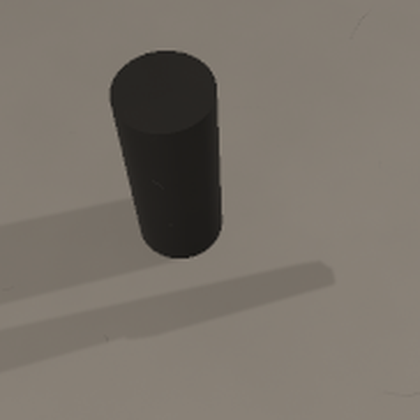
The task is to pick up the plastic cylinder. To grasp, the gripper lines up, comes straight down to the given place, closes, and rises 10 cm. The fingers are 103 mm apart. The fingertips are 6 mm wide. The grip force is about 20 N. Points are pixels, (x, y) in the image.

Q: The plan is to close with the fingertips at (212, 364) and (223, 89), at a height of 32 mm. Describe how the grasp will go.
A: A finger catches its edge, and pushes it aside.
